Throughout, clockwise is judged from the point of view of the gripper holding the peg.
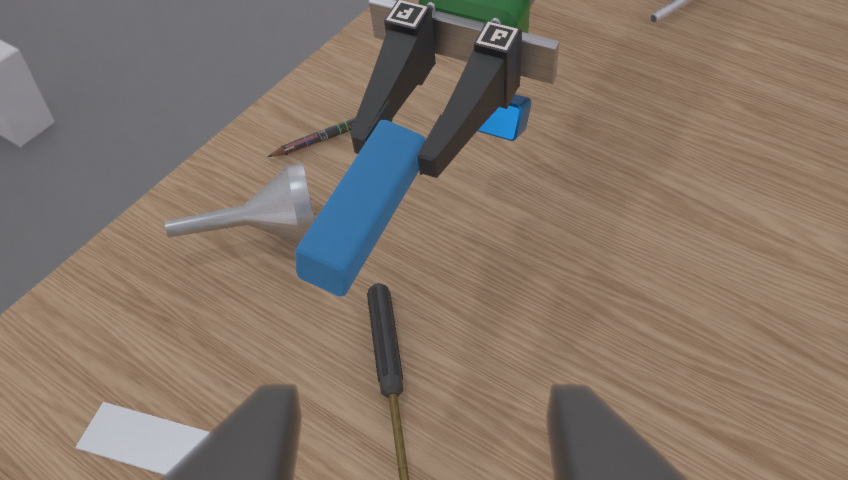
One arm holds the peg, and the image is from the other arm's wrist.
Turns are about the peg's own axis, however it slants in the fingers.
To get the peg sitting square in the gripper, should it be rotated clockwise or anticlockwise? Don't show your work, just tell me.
clockwise
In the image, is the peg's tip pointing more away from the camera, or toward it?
toward
